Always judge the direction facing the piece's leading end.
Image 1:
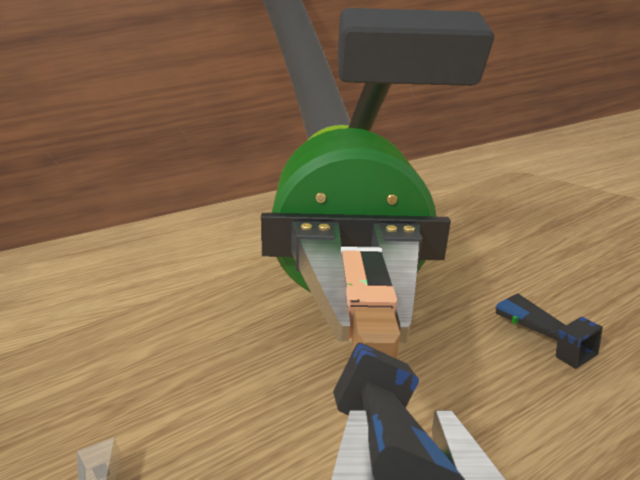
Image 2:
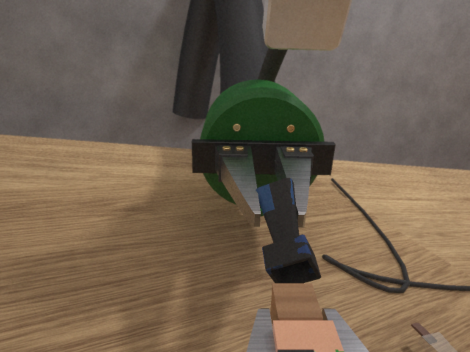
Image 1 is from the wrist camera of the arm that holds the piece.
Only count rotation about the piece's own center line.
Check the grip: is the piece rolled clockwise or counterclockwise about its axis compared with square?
Counterclockwise
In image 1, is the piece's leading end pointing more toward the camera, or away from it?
Away
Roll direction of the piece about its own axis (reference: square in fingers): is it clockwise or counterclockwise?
Counterclockwise
